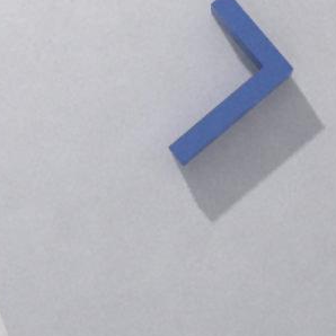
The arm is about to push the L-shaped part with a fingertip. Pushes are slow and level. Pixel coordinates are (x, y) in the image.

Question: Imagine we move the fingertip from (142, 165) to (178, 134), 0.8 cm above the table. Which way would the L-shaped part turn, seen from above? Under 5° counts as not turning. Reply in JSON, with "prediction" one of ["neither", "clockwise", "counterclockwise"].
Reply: {"prediction": "neither"}
